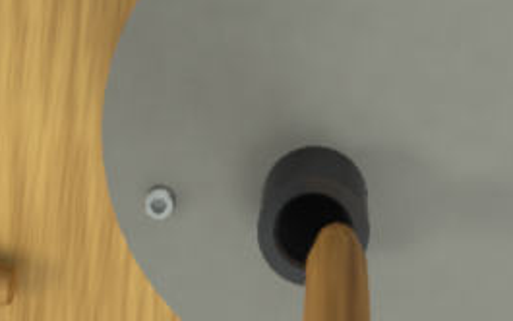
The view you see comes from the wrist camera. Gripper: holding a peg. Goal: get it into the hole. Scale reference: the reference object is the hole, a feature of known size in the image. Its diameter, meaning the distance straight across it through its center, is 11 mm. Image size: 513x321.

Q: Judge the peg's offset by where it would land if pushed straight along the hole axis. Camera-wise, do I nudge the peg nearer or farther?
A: nearer

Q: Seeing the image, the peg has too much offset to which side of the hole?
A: The right
